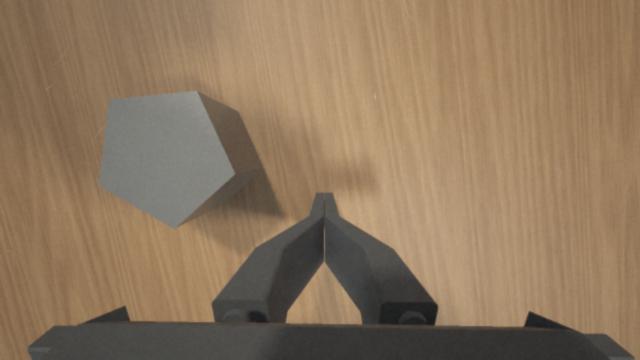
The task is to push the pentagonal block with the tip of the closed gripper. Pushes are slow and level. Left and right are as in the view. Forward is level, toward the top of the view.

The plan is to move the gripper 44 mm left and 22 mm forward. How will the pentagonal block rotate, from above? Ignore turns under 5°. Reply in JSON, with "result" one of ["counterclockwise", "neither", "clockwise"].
{"result": "neither"}

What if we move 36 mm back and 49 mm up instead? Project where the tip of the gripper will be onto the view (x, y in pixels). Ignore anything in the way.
[323, 351]

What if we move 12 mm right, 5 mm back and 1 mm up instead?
[346, 222]

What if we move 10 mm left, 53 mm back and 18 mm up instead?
[302, 330]
